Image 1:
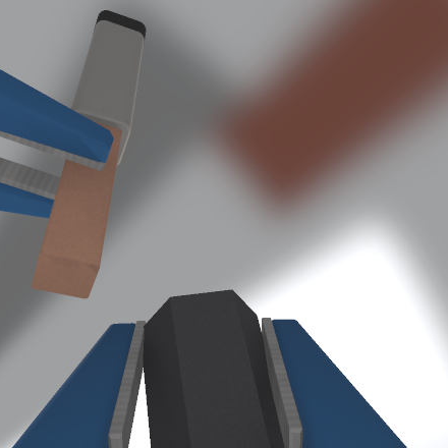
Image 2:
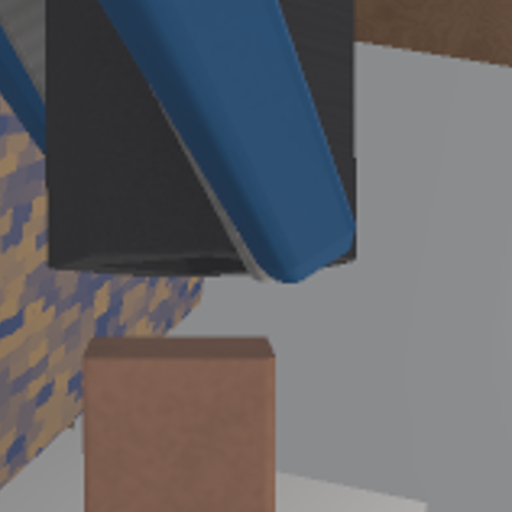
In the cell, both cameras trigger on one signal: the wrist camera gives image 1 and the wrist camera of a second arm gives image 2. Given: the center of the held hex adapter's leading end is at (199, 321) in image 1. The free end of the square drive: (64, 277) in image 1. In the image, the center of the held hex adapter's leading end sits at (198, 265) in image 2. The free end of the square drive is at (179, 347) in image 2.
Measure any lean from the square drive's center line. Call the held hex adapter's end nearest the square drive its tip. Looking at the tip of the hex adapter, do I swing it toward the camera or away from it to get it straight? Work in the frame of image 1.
Away
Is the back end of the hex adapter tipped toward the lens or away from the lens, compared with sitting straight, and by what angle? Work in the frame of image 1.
Away from the lens, 2°
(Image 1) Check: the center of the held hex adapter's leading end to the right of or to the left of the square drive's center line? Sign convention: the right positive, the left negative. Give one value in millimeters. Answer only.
30.7
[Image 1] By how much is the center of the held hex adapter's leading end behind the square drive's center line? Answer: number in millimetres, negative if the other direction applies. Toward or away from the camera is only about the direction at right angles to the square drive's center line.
8.4
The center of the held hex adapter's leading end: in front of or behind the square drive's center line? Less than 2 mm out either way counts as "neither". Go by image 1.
Behind
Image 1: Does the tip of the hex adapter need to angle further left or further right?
Further right
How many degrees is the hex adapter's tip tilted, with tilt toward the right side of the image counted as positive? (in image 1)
-9°
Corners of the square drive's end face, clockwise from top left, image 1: (39, 252), (100, 265), (87, 299), (30, 288)
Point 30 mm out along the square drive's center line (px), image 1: (34, 412)
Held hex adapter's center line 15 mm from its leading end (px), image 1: (210, 382)
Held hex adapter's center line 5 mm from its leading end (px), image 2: (198, 208)
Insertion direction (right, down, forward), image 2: [0.00, 0.99, 0.15]
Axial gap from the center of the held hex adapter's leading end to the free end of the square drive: 3.2 mm
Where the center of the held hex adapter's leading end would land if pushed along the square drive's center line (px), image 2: (199, 302)
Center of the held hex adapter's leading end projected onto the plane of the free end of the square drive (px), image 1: (199, 309)
